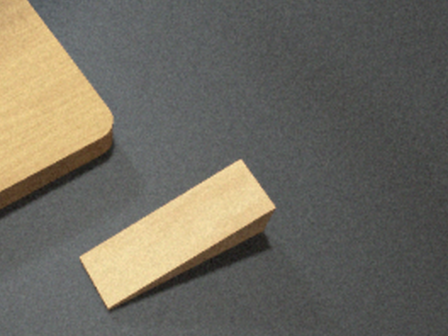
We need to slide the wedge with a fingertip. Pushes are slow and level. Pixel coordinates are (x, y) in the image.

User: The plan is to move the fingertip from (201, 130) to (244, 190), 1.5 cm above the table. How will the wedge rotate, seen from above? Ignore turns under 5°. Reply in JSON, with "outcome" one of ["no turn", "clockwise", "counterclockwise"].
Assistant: {"outcome": "clockwise"}

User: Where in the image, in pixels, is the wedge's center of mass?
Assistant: (194, 227)
